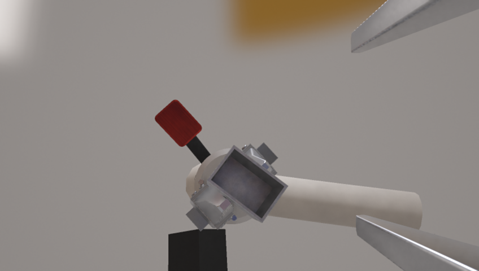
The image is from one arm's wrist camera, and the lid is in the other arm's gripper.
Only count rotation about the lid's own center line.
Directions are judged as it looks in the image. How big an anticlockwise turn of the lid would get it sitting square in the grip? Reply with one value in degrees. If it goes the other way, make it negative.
-10.3
